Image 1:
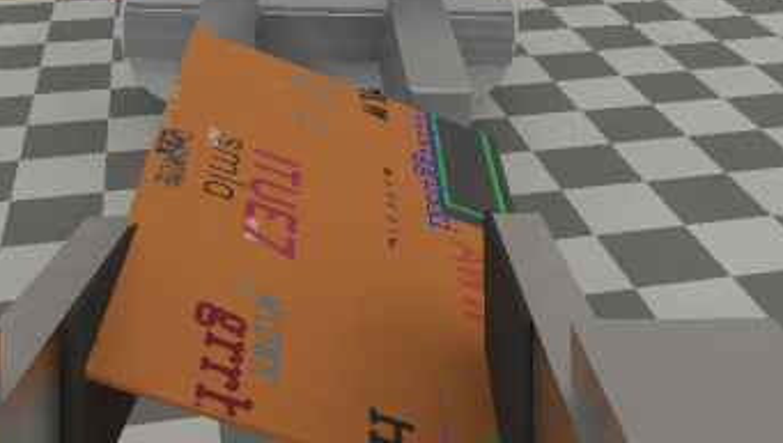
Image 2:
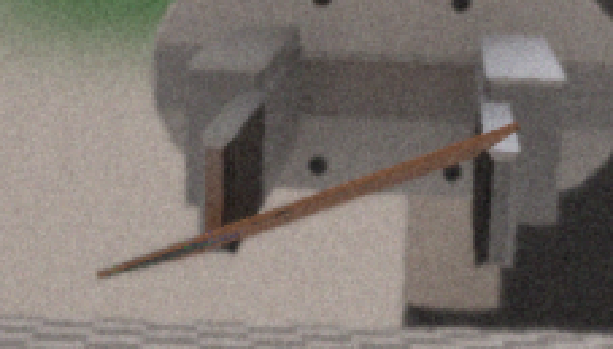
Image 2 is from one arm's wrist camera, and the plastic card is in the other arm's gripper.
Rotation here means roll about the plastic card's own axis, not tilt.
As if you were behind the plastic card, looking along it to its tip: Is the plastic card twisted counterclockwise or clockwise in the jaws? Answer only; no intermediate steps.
Clockwise
